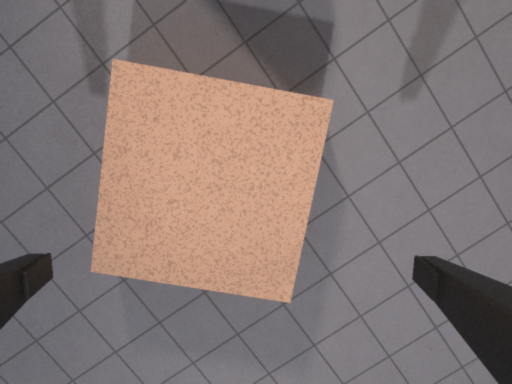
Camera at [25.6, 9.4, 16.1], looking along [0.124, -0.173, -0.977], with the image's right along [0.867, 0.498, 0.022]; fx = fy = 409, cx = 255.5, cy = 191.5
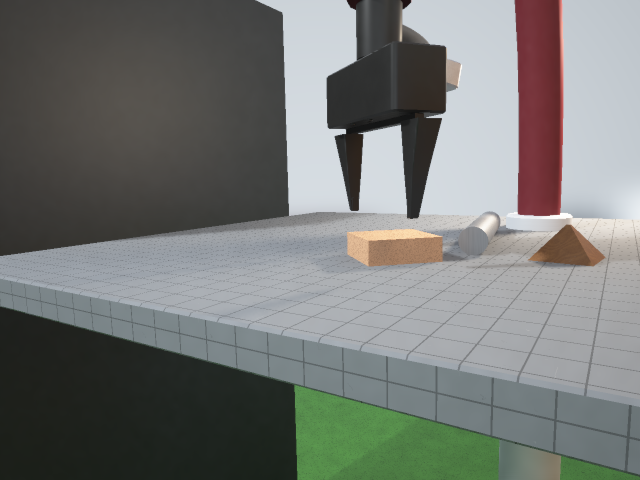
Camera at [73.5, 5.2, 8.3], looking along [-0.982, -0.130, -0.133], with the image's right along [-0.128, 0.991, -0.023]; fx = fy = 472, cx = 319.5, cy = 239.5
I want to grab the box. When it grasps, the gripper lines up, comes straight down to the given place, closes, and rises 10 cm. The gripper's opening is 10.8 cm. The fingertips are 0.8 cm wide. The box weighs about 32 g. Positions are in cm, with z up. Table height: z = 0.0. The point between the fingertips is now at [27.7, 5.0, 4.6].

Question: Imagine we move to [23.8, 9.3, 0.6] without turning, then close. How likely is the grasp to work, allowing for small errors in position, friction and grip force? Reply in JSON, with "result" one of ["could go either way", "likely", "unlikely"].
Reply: {"result": "could go either way"}

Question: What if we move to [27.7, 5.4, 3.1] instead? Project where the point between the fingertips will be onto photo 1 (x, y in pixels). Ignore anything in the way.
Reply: [242, 238]

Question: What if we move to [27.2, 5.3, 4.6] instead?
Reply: [226, 251]

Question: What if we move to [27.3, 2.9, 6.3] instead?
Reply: [183, 349]
